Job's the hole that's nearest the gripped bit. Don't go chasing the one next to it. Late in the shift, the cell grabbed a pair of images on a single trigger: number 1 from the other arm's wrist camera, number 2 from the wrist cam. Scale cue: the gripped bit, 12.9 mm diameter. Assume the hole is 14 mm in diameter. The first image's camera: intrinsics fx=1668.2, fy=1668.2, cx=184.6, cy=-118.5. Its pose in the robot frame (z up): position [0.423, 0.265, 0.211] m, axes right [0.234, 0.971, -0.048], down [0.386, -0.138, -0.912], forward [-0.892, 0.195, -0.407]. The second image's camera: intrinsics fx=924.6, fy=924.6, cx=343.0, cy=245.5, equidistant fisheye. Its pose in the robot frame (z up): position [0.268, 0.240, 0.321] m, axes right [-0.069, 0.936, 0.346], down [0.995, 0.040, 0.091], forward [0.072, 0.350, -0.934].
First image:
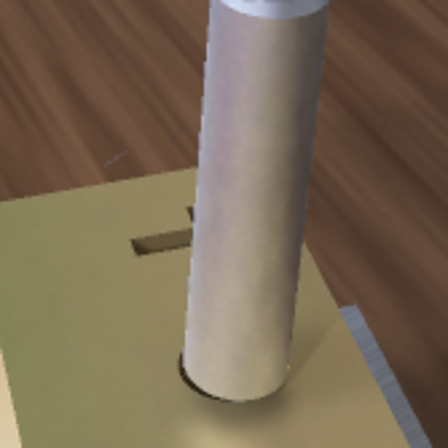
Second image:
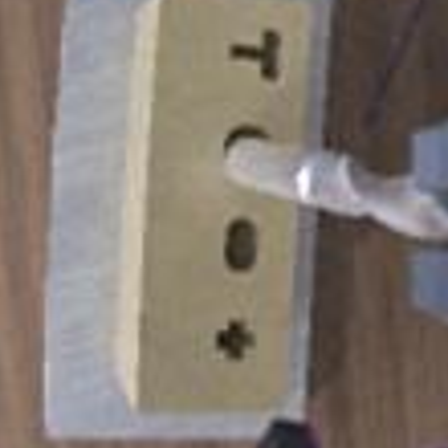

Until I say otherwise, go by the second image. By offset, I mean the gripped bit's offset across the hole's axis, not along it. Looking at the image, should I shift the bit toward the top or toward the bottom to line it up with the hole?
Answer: Shift it toward the top of the image.
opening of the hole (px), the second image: [247, 148]
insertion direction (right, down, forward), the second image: [-0.35, -0.09, 0.93]
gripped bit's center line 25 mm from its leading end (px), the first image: [250, 206]
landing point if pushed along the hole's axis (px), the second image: [244, 160]
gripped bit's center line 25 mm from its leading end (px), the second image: [278, 168]
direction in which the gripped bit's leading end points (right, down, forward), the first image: [-0.06, 0.89, 0.44]
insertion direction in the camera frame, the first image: [0.05, 0.91, 0.41]

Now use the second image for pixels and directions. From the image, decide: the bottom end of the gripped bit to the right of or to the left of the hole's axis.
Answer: left

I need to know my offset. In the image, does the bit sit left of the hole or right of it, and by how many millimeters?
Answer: Left of it, 1 mm
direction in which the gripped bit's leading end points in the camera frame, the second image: [-0.43, -0.16, 0.89]
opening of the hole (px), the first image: [233, 362]
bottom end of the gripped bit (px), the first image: [235, 370]
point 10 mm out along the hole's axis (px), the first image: [230, 297]
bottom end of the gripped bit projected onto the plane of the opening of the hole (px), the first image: [235, 380]
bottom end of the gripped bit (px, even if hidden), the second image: [246, 160]
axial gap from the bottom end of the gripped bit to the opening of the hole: 2 mm
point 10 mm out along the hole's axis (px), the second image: [257, 148]

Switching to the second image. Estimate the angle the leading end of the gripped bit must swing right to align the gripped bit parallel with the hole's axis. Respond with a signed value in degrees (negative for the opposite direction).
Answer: 5

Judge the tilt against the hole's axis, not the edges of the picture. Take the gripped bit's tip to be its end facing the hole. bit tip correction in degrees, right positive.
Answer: 5

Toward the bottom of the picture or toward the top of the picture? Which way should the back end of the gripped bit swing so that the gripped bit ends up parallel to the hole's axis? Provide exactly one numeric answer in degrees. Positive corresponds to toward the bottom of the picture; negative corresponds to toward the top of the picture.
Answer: -4

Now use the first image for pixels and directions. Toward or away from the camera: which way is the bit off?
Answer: Toward the camera
